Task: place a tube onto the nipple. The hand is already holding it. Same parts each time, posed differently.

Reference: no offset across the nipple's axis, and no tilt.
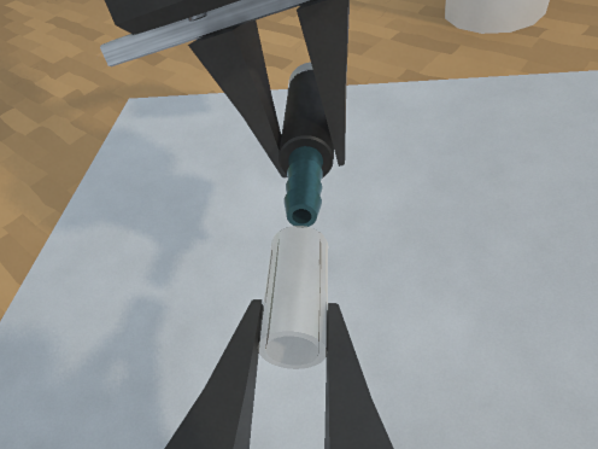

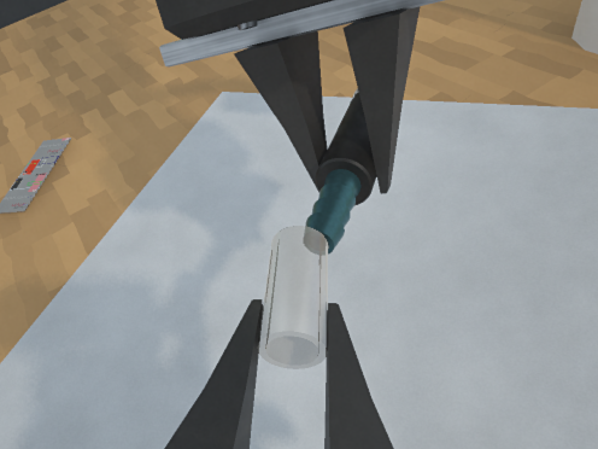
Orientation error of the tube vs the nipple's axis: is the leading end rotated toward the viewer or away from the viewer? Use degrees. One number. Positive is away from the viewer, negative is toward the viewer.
+4

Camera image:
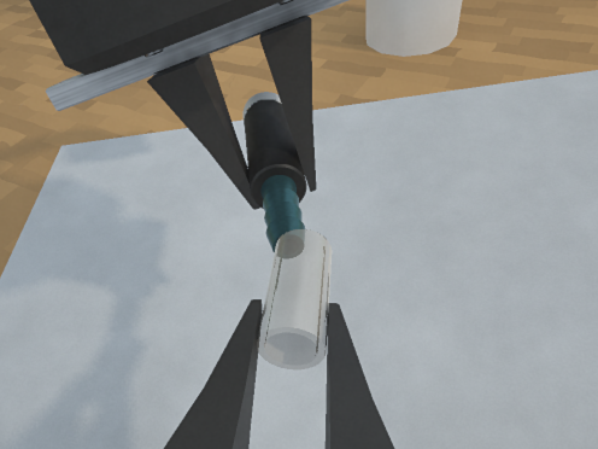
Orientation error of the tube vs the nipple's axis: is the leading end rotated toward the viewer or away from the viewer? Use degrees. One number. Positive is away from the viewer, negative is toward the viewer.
+2

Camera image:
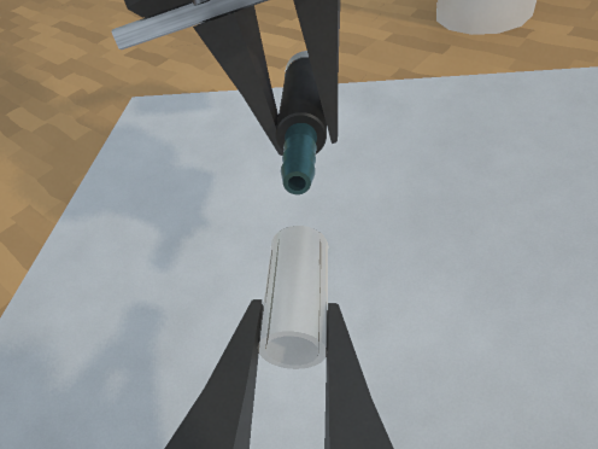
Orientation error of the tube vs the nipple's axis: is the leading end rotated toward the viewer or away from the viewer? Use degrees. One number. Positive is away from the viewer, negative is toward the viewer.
-1
